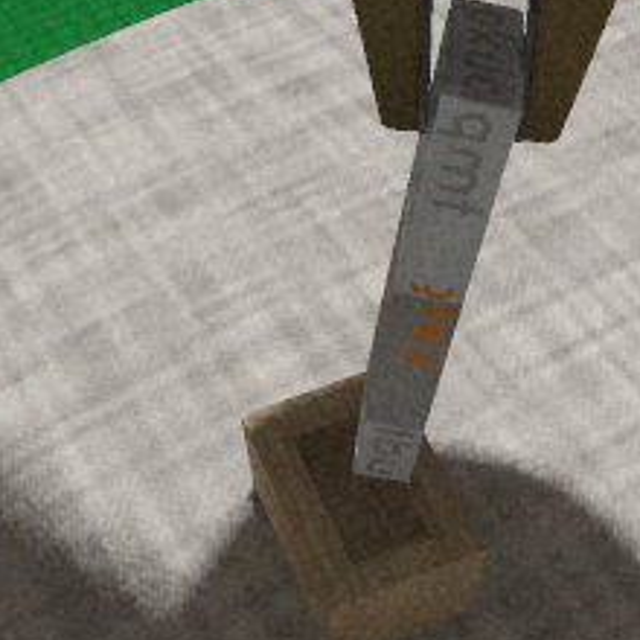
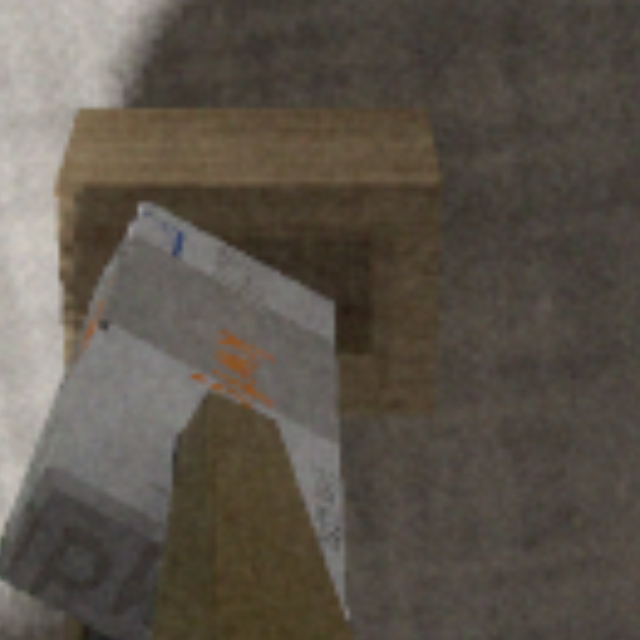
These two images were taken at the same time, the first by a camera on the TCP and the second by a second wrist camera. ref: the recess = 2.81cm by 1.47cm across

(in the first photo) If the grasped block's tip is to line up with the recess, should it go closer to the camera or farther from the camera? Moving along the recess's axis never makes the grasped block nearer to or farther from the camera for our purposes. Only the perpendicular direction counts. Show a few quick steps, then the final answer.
The first photo: leading end at (385,427), recess at (359,479)
The second photo: leading end at (218,286), recess at (249,304)
Let g be the gap along the axis, d the offset away from the first photo's camera, and s the offset to the right in the first photo
s ≈ 4.7 mm
In the first photo it looks 8.9 mm out along the axis: 0.51 g + 0.86 d - 0.02 s = 8.9
In the second photo it looks -1.8 mm out along the axis: 0.44 g - 0.31 d - 0.84 s = -1.8
Solving: g = 8.6 mm, d = 5.3 mm
=> closer
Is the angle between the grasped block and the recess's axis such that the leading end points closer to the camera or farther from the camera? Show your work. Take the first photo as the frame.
Leading end at (385,427)
50 mm back along its center line: (442,211)
If it were straight, that would be at (388,226)
The difference has a component of 19.0 px farther from the camera
At about 5.22 px/mm, that's 19.0 / 5.22 = 3.6 mm
Its tail end leans asin(3.6 / 50) = 4° that way, so its leading end points closer to the camera
=> closer
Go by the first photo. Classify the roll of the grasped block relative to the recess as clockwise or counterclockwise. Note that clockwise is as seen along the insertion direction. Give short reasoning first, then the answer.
Across its leading end, its midline runs from (364,423) to (407,430)
Matched to the recess, that would run from (365,432) to (405,421)
So it's rolled about 30° clockwise
=> clockwise
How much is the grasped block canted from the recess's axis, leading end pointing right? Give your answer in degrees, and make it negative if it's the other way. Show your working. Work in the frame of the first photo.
Leading end at (385,427)
50 mm back along its center line: (442,211)
If it were straight, that would be at (388,226)
The difference has a component of 54.9 px right
At about 7.37 px/mm, that's 54.9 / 7.37 = 7.4 mm
Its tail end leans asin(7.4 / 50) = 9° that way, so its leading end points left
=> -9
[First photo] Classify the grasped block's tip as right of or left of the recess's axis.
right
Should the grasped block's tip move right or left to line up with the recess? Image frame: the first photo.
left
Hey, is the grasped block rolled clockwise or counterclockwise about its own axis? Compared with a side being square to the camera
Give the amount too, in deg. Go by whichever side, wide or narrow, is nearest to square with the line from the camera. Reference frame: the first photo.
counterclockwise, 6 deg
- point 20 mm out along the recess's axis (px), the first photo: (357,416)
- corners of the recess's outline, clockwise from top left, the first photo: (291,432), (366,405), (430,529), (352,560)
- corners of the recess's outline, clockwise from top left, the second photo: (122,245), (375,244), (373,362), (127,362)
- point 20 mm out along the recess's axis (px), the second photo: (245,389)
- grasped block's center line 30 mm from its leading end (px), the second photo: (203,376)
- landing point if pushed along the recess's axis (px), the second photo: (221,252)
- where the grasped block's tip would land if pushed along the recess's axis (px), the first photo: (385,453)
